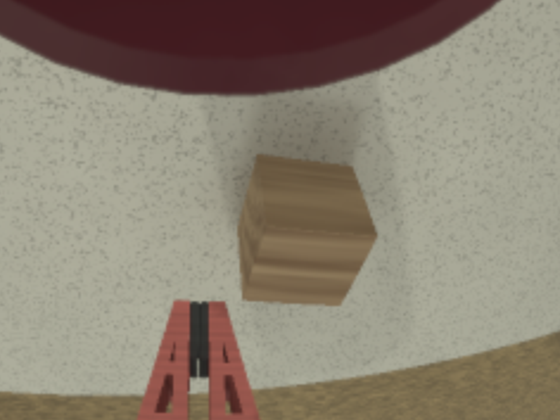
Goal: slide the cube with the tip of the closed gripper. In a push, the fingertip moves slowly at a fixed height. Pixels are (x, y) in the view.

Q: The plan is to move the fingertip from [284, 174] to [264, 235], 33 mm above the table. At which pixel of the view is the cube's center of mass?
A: [300, 231]

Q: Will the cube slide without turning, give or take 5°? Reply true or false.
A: false
